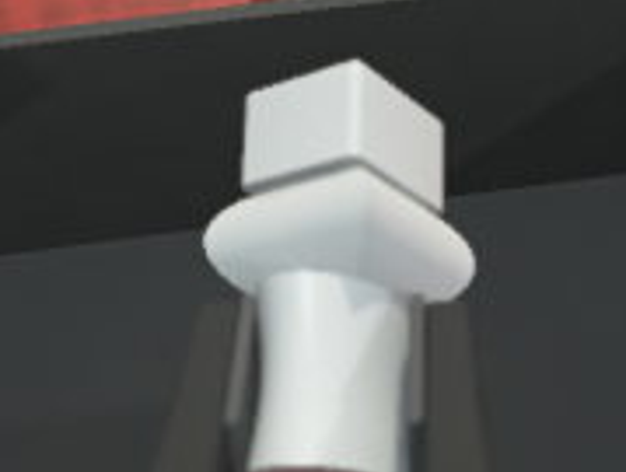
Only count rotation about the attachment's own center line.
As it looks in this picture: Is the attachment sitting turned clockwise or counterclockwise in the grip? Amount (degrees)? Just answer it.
counterclockwise, 31.4 degrees
